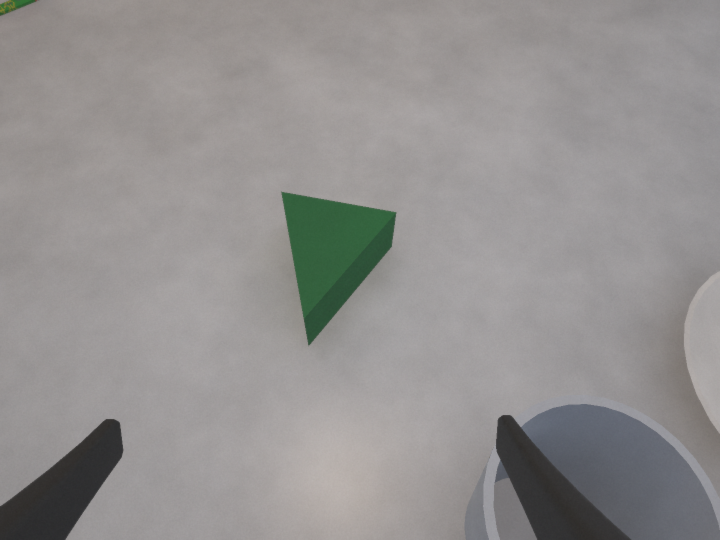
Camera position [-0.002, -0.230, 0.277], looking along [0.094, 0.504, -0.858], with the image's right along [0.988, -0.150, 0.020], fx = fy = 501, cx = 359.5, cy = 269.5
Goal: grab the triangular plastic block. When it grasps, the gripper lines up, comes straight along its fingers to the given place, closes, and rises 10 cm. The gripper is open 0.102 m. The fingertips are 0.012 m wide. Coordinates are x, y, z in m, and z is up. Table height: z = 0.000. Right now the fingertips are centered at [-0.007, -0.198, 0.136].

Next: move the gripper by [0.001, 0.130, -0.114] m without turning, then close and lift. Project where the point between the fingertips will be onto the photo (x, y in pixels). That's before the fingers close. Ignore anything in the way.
[303, 257]

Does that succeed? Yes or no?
Yes

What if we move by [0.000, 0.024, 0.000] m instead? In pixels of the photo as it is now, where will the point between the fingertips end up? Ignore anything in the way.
[302, 351]

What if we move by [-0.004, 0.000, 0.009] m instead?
[291, 429]
